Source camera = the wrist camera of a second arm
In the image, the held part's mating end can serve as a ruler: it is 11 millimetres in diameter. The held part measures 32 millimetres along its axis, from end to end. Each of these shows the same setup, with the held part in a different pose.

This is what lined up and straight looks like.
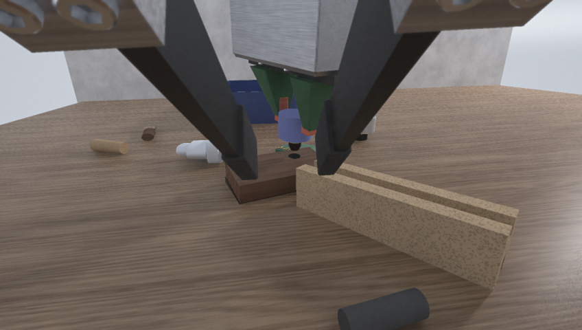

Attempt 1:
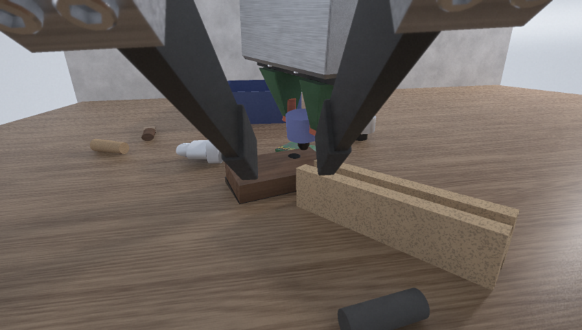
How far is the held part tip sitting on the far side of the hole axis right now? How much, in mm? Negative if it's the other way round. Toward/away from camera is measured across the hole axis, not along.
8

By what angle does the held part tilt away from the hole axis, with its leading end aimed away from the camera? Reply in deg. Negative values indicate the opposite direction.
4

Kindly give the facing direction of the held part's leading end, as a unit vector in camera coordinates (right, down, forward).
[0.06, 0.86, 0.50]

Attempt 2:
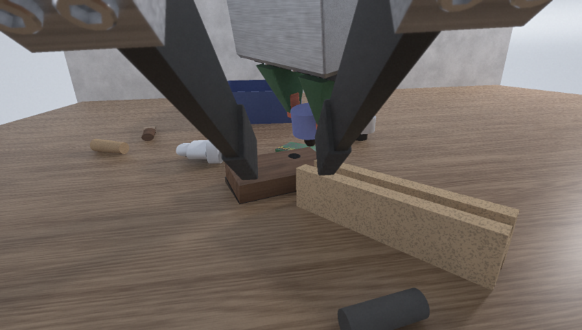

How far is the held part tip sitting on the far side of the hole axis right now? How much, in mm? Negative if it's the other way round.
0

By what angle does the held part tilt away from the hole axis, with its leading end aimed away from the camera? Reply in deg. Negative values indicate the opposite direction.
6

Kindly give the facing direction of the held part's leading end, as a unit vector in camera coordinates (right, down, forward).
[0.10, 0.85, 0.52]

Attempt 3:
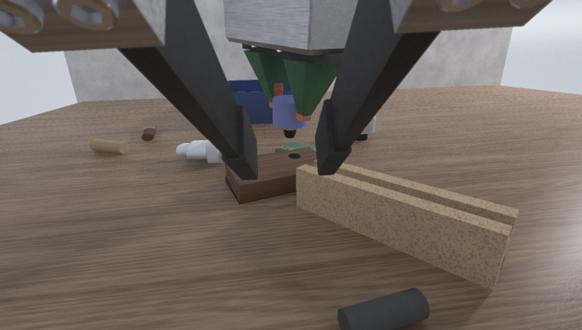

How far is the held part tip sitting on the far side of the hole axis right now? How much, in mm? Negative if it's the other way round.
-1

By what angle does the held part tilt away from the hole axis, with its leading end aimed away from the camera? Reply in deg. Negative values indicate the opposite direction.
0

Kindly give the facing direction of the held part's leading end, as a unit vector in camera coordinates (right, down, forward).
[-0.03, 0.89, 0.45]

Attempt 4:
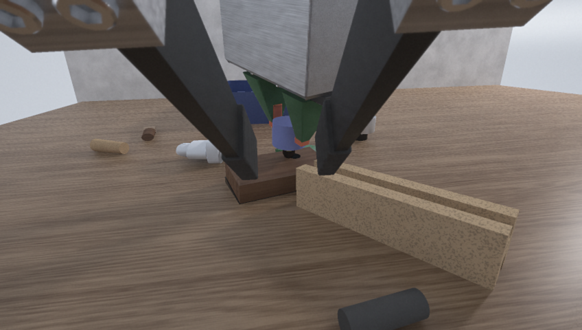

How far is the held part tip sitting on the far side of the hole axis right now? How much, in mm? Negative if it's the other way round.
-2

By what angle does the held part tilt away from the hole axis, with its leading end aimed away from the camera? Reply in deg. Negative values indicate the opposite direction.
0

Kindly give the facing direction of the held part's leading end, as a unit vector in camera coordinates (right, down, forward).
[-0.03, 0.90, 0.44]

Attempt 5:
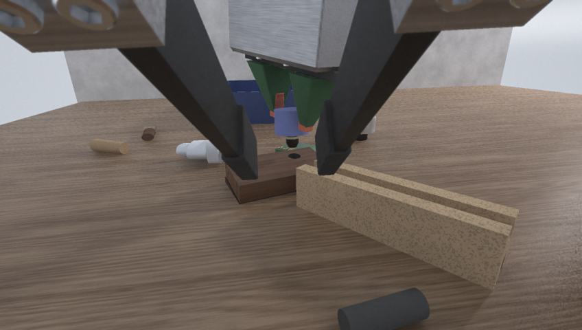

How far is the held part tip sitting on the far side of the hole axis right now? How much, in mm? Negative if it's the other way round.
-1

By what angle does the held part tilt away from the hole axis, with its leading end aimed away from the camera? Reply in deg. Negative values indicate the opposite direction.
-10

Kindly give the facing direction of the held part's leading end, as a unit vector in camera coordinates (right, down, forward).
[0.04, 0.96, 0.29]
